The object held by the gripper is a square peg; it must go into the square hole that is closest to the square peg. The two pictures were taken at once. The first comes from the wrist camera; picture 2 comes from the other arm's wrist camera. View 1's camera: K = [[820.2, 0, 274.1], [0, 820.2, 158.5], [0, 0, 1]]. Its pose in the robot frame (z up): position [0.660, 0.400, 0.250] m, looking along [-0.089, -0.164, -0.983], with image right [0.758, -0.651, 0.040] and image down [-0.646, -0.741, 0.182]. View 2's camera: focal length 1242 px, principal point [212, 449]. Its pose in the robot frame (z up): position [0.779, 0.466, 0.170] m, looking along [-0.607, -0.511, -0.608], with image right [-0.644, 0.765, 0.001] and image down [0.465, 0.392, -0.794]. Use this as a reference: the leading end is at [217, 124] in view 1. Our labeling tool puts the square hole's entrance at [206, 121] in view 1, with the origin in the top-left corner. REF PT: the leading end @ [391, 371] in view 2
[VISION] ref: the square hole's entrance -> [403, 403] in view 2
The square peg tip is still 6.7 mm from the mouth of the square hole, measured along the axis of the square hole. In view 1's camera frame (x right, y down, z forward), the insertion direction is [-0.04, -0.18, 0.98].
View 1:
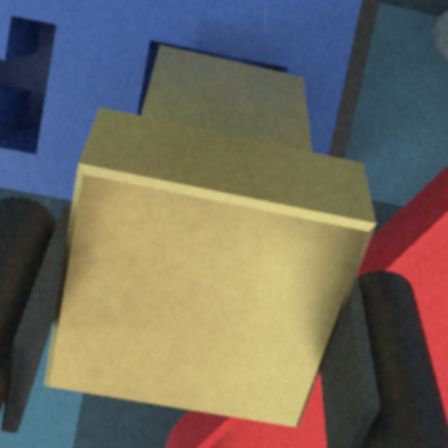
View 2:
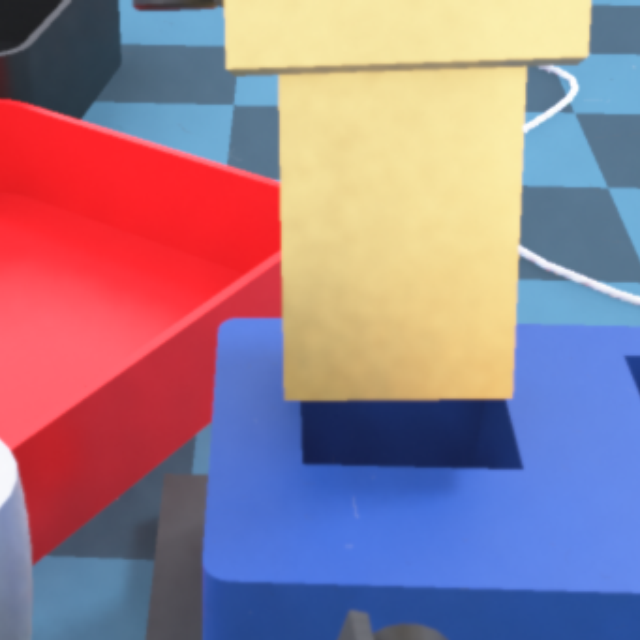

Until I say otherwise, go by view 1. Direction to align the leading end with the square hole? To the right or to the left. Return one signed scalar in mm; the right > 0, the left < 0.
-3
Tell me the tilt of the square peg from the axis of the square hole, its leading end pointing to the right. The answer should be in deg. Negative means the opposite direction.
1
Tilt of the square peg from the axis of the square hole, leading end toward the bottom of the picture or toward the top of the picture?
Up
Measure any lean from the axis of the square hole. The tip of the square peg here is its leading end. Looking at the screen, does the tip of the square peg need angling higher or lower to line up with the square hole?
Lower
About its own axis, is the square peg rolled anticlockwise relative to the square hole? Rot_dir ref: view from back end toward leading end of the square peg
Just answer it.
No
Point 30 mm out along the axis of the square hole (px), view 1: [200, 142]
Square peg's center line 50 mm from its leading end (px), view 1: [205, 255]
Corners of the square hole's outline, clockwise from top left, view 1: [150, 39], [287, 67], [260, 200], [126, 175]
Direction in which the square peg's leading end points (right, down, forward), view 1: [-0.02, -0.50, 0.87]
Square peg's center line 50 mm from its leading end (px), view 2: [394, 32]
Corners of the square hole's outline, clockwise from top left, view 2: [298, 345], [493, 349], [524, 470], [302, 464]
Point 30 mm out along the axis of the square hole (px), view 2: [423, 234]
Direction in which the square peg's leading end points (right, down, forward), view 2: [0.03, 0.95, 0.31]
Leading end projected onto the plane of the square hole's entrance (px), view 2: [387, 406]
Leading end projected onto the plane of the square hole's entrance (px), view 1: [217, 120]
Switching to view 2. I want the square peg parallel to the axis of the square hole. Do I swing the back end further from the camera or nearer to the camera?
Nearer
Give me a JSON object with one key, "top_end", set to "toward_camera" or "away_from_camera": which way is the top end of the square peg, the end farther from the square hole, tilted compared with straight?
{"top_end": "away_from_camera"}
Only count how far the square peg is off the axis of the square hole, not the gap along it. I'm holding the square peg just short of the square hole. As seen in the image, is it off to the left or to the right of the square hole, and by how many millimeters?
To the left, 2 mm
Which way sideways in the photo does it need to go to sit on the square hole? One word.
right
